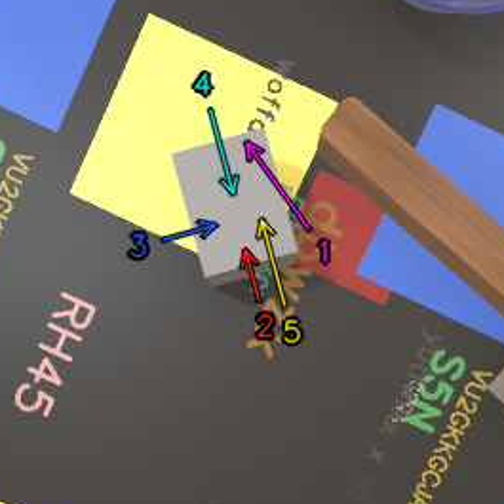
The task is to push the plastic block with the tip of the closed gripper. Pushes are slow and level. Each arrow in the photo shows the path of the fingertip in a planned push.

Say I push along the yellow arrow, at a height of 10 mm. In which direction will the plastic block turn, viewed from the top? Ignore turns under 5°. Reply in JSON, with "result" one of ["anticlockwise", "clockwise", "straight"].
{"result": "anticlockwise"}
